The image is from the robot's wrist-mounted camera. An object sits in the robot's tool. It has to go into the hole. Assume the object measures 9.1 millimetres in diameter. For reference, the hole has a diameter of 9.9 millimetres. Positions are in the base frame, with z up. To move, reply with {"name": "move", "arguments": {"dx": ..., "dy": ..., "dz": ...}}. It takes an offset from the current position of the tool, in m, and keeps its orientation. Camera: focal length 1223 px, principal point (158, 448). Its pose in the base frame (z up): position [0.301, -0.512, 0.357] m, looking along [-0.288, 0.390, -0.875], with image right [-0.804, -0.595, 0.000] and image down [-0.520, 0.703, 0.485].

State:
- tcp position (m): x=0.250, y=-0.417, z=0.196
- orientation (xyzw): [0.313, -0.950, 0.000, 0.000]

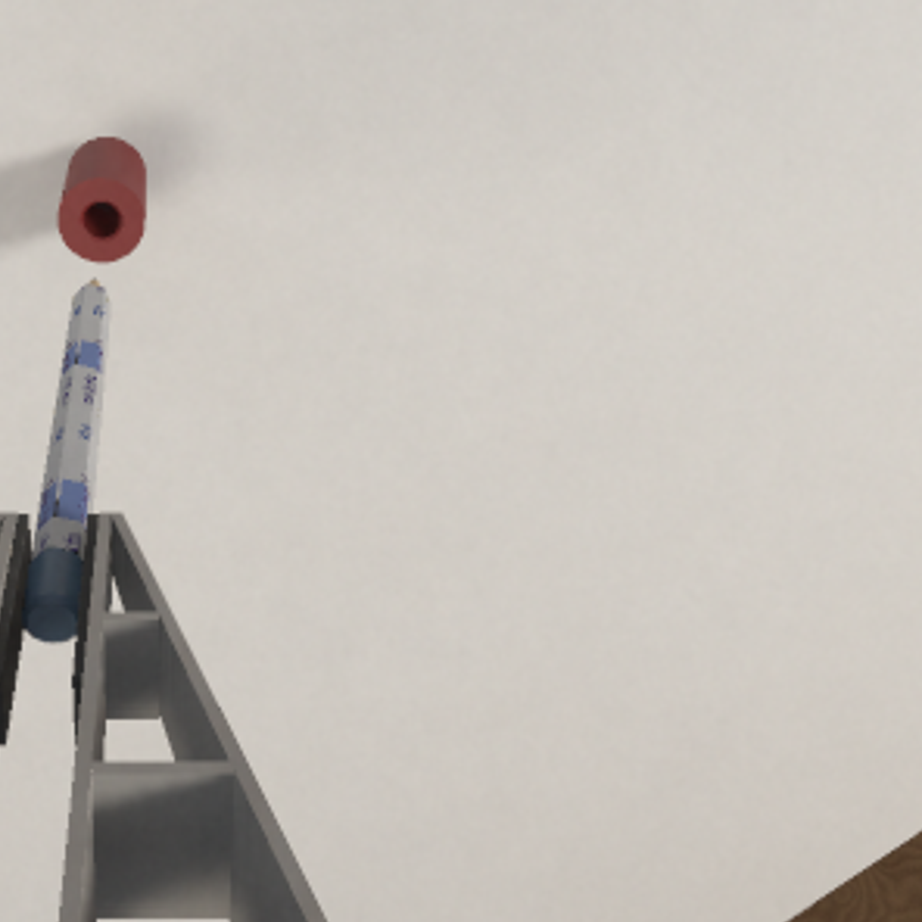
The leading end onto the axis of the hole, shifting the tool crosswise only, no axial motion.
{"name": "move", "arguments": {"dx": 0.001, "dy": -0.002, "dz": 0.000}}

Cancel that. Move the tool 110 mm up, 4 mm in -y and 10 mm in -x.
{"name": "move", "arguments": {"dx": -0.010, "dy": -0.004, "dz": 0.110}}

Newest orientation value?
[0.313, -0.950, 0.000, 0.000]
